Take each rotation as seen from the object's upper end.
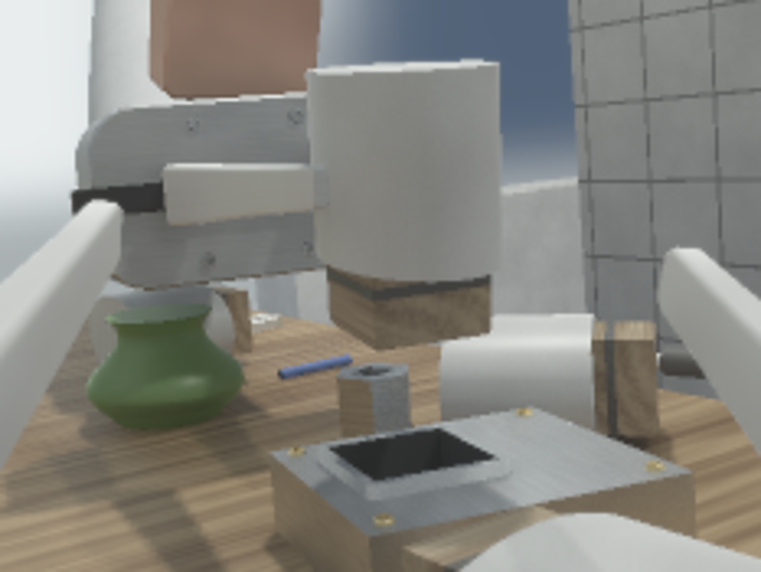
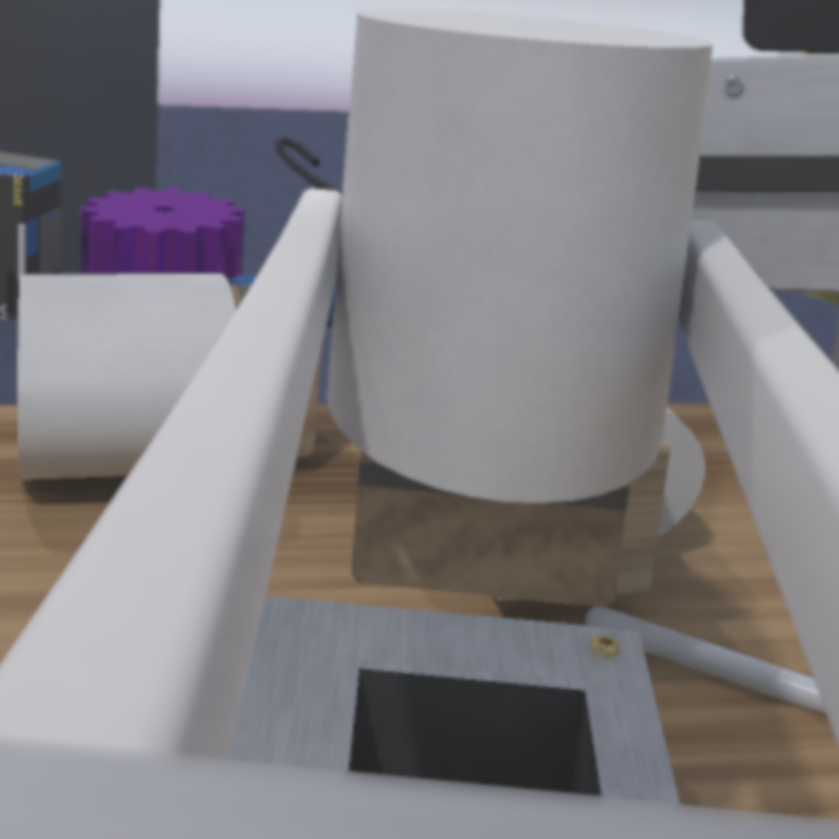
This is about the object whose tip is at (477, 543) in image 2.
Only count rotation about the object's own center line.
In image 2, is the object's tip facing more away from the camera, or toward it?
Away
